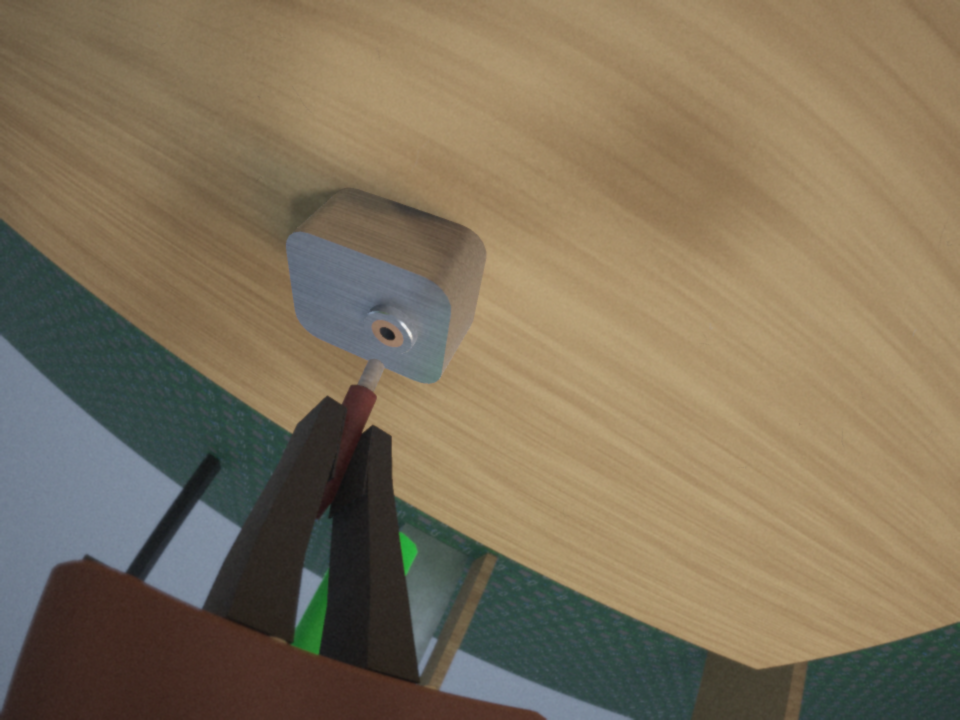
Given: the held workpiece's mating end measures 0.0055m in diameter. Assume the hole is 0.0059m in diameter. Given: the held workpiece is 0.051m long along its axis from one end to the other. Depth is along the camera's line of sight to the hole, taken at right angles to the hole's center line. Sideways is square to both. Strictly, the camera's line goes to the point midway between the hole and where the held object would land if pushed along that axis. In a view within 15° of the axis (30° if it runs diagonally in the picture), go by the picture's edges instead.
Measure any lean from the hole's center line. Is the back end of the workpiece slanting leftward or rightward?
It slants rightward.

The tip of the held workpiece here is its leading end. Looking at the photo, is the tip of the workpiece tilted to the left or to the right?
To the left.

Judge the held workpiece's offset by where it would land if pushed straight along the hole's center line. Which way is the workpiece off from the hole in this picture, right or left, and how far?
Right, 2.6 mm

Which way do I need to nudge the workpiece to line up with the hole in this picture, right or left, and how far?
Left, 2.6 mm

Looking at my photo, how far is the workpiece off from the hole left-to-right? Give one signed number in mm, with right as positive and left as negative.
+2.6 mm

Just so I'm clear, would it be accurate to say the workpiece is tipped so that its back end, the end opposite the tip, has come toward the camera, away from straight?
No
